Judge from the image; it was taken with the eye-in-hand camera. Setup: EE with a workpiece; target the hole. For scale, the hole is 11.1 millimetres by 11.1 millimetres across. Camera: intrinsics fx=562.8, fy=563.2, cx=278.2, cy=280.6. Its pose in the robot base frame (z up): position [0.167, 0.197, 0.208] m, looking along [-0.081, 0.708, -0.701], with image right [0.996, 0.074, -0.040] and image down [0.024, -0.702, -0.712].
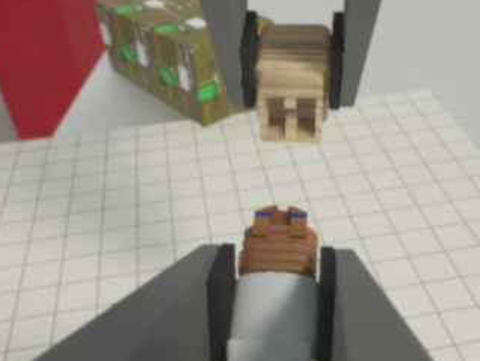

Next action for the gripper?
It's lined up and straight, so guide it straight in.
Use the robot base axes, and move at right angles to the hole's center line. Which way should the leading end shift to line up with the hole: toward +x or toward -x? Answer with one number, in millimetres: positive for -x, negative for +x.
0
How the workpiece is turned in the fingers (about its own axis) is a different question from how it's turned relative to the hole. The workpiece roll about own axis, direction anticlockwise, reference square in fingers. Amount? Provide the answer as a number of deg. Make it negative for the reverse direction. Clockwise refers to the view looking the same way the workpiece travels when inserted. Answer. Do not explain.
0
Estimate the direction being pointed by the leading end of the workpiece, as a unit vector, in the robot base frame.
[0.00, 0.98, 0.18]
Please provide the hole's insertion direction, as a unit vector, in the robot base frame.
[0.00, 0.98, 0.18]
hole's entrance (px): (290,118)
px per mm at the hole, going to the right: 4.5
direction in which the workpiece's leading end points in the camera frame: [0.07, -0.82, 0.57]
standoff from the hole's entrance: 28 mm
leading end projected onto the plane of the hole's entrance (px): (290,119)
